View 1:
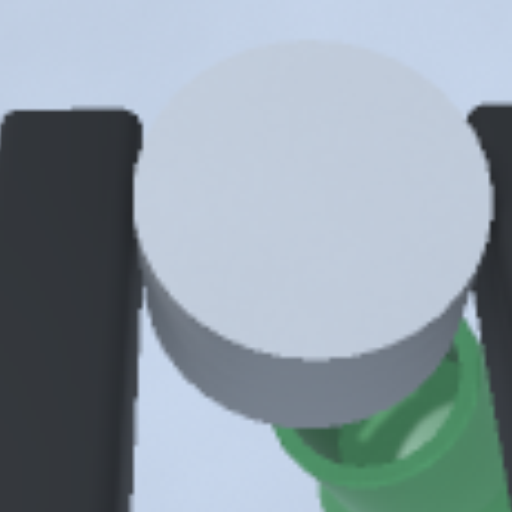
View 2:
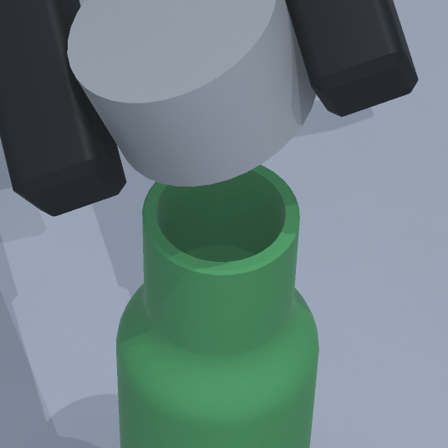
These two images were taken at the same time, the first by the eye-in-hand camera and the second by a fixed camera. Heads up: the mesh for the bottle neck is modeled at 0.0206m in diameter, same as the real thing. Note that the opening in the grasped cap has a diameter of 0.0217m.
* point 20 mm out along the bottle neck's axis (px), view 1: (298, 297)
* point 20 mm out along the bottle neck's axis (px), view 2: (223, 104)

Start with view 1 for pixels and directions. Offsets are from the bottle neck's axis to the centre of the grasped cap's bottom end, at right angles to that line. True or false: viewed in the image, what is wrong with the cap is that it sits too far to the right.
True
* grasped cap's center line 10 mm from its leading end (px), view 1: (310, 224)
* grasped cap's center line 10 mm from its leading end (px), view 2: (187, 49)
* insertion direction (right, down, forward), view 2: [-0.01, 0.65, 0.76]
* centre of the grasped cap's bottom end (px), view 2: (216, 103)
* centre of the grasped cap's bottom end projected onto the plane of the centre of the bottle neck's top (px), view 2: (214, 218)
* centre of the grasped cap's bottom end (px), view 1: (305, 278)
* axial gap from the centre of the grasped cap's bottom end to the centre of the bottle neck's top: 21 mm
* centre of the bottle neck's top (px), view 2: (221, 211)

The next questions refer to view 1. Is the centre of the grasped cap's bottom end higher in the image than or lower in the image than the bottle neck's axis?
higher

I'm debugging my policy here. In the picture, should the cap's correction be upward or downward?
Downward

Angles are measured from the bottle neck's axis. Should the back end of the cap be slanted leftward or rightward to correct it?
It should be slanted leftward.
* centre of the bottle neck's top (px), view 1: (370, 379)
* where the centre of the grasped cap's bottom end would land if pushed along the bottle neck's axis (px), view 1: (380, 368)

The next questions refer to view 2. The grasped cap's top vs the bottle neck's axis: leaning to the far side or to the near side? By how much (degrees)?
1.7 degrees to the near side

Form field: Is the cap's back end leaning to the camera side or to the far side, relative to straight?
The back end leans 1.7° to the camera side.

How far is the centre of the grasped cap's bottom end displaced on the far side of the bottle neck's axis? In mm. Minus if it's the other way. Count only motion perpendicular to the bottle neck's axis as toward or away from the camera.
-1

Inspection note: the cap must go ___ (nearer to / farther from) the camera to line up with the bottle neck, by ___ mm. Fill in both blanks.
Farther from, 1 mm

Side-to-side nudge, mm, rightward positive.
1 mm

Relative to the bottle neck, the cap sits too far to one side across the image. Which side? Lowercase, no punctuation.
left
